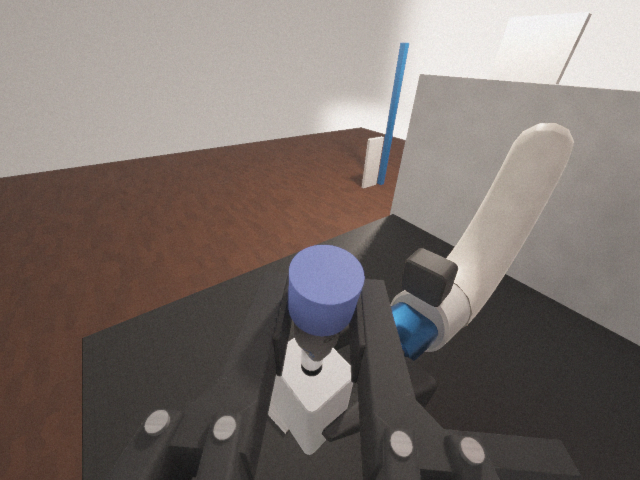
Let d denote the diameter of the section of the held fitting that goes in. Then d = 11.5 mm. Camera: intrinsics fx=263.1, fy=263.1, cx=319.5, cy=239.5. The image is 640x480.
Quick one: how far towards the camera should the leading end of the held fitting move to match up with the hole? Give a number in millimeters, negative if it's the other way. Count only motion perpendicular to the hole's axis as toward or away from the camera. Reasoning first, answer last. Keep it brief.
Tip at (311,359), hole at (311,365)
Gap along the axis ≈ 11.9 mm
Pushed straight in, it lands at (311,371)
Its miss has a component of 6.1 px nearer to the camera
Scale that way ≈ 1.78 px/mm
Offset = 6.1 / 1.78 = 3.4 mm
=> -3.4
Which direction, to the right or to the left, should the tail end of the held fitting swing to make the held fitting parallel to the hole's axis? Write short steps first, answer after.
Tip at (311,359)
50 mm back along its center line: (320,306)
If it were straight, that would be at (315,289)
The difference has a component of 6.4 px to the right
At about 2.53 px/mm, that's 6.4 / 2.53 = 2.5 mm
Its tail end leans asin(2.5 / 50) = 3° that way, so its tip points to the left
=> Left
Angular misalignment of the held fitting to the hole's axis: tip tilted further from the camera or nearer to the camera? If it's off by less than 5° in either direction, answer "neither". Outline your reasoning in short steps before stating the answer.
If it were straight, the held fitting would be seen about 31° from end-on
It's seen about 22° from end-on
Its tail end leans 31 - 22 = 9° nearer to the camera, so its tip points further from the camera
=> Further
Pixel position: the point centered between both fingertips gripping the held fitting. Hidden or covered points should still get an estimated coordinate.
(322,294)
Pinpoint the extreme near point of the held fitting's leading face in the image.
(311,370)
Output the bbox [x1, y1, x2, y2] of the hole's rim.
[300, 355, 322, 376]
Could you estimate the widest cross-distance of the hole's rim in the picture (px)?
22
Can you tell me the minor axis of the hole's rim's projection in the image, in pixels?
21
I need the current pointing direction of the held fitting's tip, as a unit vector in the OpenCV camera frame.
[-0.09, 0.72, 0.69]
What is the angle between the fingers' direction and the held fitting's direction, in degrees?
81
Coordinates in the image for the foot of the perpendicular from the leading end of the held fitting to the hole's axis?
(312,353)
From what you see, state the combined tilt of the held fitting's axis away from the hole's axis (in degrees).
10
